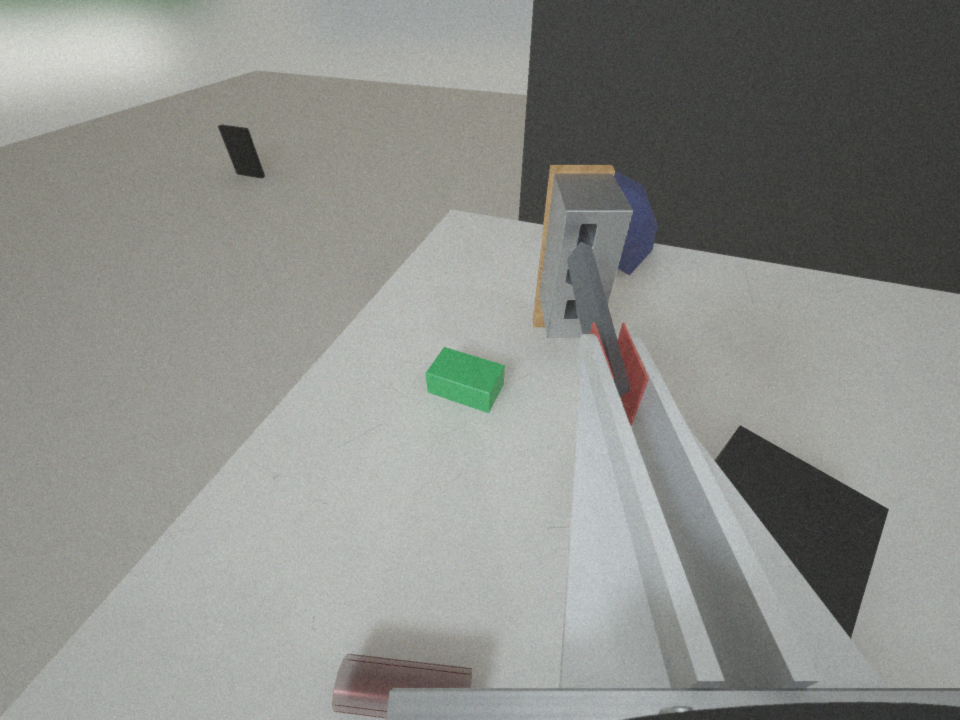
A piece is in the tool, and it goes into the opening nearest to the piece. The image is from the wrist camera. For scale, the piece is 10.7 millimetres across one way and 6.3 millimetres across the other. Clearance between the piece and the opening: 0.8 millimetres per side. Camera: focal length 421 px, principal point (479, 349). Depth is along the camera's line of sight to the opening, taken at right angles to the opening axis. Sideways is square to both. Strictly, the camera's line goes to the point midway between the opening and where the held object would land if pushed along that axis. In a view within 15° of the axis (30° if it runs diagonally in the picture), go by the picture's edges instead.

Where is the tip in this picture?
(579, 253)
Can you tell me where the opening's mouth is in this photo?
(587, 236)
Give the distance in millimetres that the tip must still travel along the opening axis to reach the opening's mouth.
12.4 mm
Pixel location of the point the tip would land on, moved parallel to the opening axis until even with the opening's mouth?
(574, 239)
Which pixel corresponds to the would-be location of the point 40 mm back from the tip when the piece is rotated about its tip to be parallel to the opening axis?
(596, 308)
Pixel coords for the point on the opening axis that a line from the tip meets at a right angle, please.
(592, 250)
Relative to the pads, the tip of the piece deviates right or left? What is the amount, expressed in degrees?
0.0°
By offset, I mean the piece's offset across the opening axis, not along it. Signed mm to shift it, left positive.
-5.7 mm
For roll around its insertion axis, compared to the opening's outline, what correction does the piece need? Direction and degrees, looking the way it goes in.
Counterclockwise 26.5°
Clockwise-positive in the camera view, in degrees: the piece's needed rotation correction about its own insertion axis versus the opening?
-26.5°
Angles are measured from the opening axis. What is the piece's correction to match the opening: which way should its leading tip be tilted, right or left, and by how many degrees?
Left, 2.6 degrees
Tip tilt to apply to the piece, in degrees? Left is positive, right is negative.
+2.6°
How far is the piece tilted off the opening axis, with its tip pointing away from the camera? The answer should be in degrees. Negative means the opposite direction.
-5.4
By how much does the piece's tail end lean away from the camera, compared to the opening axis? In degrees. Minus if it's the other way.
+5.4
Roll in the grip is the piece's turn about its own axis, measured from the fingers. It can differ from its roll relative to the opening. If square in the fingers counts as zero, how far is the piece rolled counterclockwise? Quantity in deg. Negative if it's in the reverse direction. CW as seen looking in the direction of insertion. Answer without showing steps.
-26.5
